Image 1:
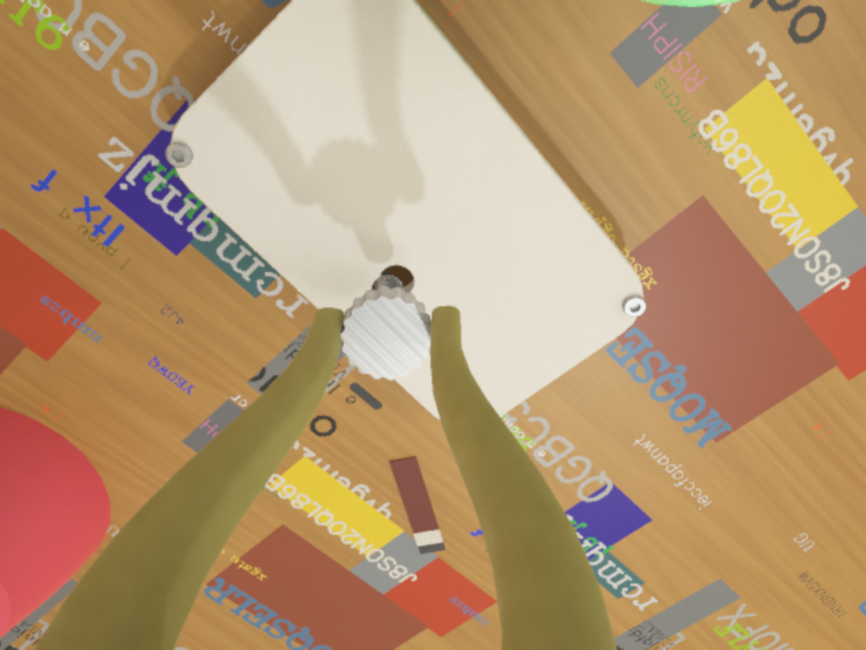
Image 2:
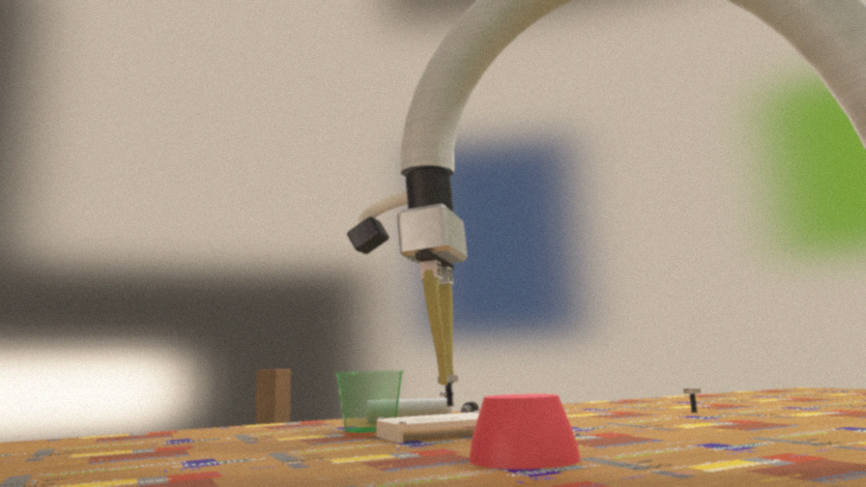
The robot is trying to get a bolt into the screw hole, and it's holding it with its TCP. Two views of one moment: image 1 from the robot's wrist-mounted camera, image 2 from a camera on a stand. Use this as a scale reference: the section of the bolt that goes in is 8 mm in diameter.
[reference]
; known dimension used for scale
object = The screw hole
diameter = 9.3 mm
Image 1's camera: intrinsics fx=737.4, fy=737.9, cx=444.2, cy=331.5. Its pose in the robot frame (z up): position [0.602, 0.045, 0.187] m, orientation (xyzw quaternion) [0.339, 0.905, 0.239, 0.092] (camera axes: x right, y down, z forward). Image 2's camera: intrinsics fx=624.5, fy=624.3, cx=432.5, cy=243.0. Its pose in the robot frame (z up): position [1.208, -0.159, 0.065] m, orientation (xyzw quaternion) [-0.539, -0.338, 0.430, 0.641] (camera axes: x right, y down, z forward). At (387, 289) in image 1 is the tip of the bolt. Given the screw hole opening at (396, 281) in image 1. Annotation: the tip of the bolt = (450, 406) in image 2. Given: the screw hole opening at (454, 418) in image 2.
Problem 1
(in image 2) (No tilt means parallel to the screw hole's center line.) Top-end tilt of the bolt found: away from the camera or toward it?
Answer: The top end is tilted 5° away from the camera.

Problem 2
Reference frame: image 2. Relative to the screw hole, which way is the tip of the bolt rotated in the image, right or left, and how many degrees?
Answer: Right, 4 degrees

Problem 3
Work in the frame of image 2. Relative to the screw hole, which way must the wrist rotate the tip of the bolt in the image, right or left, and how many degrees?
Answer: Left, 4 degrees

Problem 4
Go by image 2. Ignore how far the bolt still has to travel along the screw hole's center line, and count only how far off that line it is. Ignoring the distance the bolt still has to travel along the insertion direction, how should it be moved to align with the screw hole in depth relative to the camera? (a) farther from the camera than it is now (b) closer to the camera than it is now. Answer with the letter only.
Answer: a

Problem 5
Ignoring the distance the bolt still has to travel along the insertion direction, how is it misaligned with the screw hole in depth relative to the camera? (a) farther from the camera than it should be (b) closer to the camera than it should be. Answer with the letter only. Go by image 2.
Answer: b

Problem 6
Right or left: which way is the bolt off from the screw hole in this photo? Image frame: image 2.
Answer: It's off to the left.

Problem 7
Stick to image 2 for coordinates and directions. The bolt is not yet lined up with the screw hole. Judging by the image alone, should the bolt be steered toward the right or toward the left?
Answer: Toward the right
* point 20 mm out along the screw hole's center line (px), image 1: (391, 318)
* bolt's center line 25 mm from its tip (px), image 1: (387, 332)
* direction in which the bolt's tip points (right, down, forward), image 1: [-0.07, -0.42, 0.91]
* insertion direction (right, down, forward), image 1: [0.00, -0.50, 0.87]
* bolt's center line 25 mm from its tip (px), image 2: (447, 379)
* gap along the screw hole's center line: 10.3 mm
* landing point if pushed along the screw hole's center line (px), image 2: (450, 418)
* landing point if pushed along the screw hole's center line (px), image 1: (390, 271)
